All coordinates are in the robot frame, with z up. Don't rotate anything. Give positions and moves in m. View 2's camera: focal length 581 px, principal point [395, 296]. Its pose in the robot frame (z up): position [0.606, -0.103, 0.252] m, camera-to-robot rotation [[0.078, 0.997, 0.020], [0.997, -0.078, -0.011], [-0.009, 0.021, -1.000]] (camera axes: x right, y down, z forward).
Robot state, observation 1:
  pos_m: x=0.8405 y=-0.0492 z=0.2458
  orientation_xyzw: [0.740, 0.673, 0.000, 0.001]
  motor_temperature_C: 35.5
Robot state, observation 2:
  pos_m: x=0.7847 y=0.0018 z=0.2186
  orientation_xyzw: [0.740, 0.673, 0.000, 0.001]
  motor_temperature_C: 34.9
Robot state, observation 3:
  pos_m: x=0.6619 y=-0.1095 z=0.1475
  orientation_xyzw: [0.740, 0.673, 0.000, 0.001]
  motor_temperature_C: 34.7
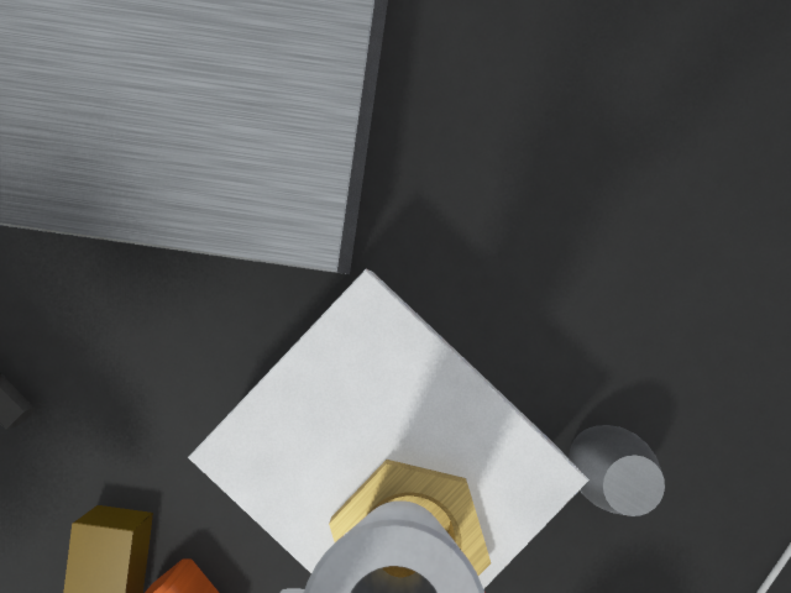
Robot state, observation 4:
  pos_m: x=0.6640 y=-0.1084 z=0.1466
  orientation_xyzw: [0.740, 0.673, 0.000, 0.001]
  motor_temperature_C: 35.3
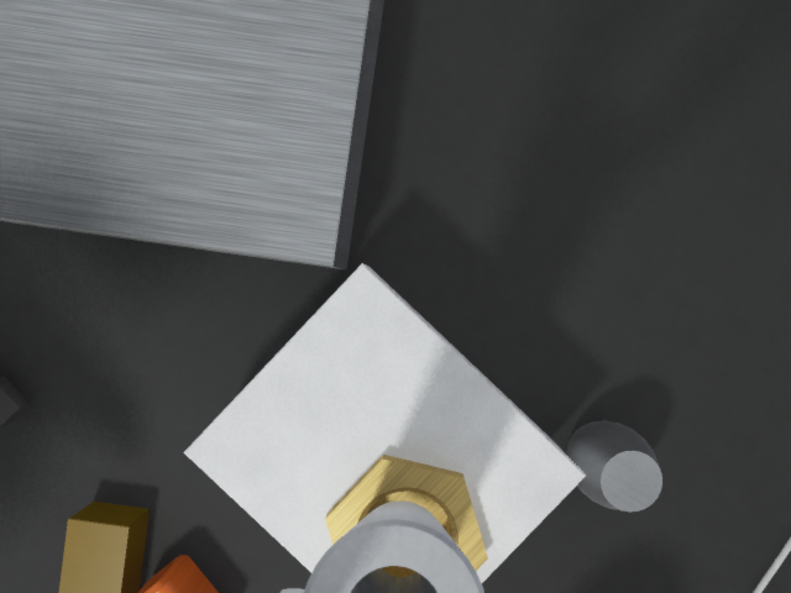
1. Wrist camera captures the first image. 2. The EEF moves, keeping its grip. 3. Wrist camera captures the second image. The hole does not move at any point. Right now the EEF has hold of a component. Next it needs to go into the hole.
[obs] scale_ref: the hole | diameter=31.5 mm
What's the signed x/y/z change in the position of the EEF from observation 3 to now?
x=0.0021 y=0.0011 z=-0.0009
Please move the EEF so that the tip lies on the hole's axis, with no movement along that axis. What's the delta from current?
x=-0.0001 y=0.0020 z=0.0000
